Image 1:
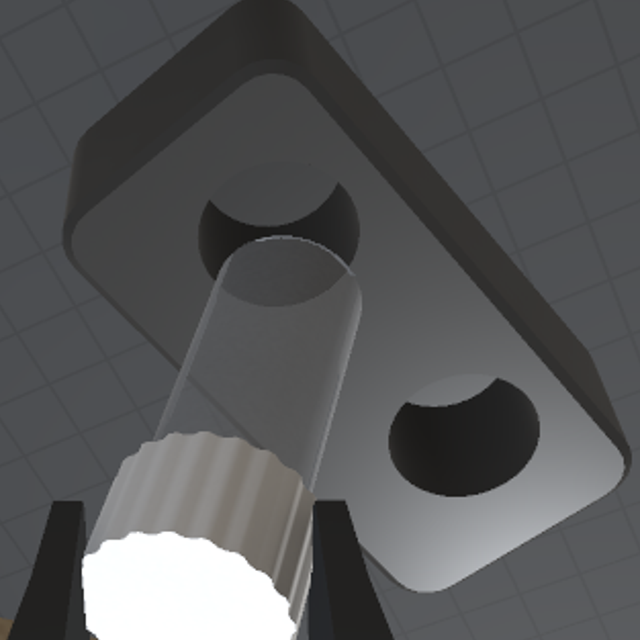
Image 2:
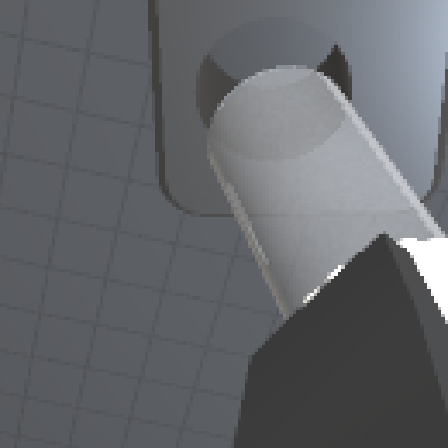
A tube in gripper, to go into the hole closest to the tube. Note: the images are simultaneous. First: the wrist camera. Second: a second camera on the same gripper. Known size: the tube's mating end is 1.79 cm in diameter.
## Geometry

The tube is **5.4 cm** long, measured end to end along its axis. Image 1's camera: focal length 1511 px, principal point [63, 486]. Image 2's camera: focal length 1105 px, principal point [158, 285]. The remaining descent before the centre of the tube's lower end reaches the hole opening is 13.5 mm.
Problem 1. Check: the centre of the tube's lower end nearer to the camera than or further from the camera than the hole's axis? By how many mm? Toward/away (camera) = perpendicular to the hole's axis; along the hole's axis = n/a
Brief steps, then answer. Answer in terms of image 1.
Image 1: leading end at [289, 293], hole at [278, 236]
Image 2: leading end at [276, 129], hole at [273, 92]
Let g be the gap along the axis, d the offset away from image 1's camera, and s the offset to the right in image 1
s ≈ 0.6 mm
In image 1 it looks 7.0 mm out along the axis: 0.45 g + 0.89 d = 7.0
In image 2 it looks 4.6 mm out along the axis: 0.42 g - 0.73 d - 0.53 s = 4.6
Solving: g = 13.5 mm, d = 1.0 mm
Answer: Further, 1.0 mm
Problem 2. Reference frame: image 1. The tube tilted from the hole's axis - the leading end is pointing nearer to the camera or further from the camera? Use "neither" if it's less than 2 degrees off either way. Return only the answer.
Nearer
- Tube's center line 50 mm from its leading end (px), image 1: [192, 584]
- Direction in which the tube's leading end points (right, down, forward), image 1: [0.30, -0.67, 0.68]
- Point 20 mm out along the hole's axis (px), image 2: [276, 164]
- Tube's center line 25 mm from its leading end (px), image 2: [344, 246]
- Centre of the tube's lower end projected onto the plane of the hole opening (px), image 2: [273, 83]
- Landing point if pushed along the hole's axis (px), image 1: [284, 243]
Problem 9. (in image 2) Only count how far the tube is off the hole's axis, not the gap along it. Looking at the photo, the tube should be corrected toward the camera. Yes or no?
No
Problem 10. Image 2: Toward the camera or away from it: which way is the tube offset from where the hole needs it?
Toward
